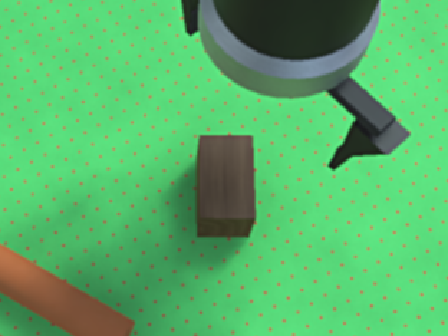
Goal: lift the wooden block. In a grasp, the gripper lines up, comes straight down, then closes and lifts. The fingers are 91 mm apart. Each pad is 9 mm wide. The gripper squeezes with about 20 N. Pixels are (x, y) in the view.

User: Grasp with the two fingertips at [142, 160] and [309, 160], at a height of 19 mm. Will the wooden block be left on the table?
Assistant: No.
